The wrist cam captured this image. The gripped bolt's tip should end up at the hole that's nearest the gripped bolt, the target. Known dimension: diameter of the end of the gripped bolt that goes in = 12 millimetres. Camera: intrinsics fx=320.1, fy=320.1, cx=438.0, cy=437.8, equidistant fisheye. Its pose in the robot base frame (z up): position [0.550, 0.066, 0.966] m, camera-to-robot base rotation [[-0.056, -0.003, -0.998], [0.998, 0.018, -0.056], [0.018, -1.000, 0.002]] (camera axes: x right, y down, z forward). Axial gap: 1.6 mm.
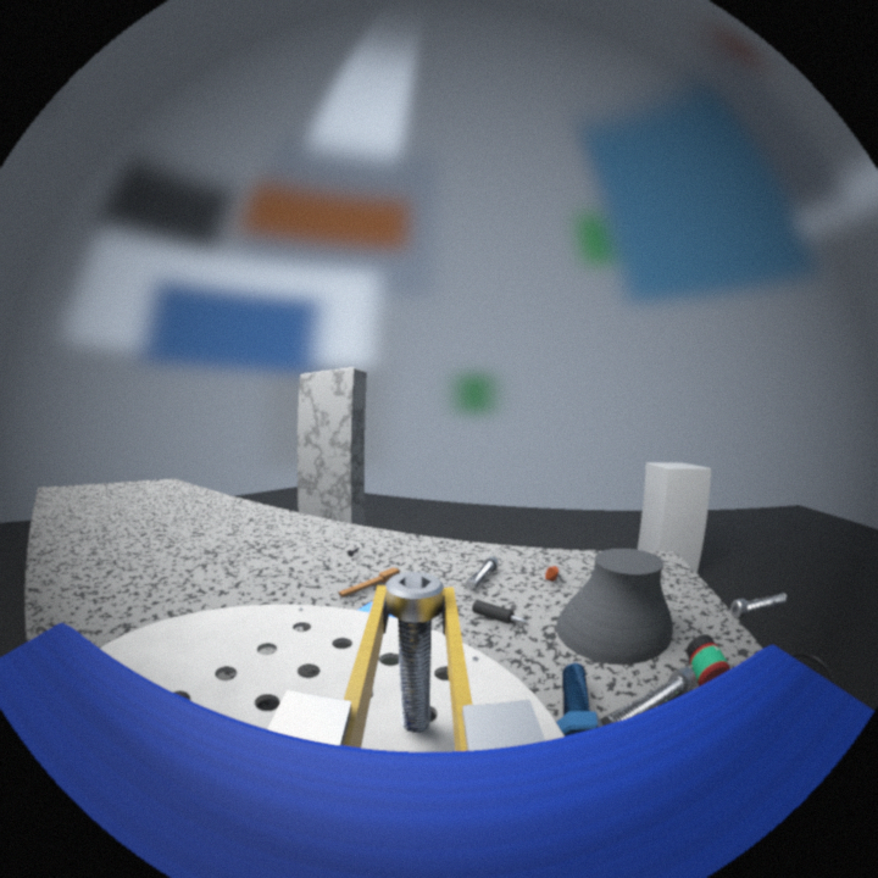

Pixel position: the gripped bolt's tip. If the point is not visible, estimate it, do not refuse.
(415, 724)
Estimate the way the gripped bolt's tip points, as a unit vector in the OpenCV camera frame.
[-0.03, 1.00, 0.00]
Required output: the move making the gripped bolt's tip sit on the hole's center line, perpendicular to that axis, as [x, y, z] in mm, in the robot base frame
[-8.2, 2.5, 0.0]
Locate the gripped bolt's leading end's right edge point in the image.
(429, 724)
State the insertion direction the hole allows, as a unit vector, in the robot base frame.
[0.00, 0.00, -1.00]
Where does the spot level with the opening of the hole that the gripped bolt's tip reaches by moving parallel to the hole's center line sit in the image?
(415, 726)
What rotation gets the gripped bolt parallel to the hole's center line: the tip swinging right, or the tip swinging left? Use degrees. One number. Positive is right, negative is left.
0
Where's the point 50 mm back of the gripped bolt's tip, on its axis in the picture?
(414, 637)
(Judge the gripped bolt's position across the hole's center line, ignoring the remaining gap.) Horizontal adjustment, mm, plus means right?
3.4 mm
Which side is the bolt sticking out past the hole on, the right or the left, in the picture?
left
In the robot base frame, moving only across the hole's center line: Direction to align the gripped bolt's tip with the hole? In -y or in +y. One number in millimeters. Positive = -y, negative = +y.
-2.5
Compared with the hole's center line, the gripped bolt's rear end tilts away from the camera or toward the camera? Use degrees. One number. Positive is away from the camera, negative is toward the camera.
0
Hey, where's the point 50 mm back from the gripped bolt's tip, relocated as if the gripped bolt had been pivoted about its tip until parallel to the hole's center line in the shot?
(413, 637)
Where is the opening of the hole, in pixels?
(423, 713)
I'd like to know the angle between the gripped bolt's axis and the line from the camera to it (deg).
39°
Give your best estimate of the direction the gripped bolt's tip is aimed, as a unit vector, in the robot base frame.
[0.00, -0.01, -1.00]
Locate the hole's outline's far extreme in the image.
(423, 704)
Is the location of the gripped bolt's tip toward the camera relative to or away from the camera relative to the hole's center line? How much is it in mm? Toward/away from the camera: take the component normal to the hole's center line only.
toward, 7.9 mm
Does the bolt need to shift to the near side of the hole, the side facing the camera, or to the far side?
far
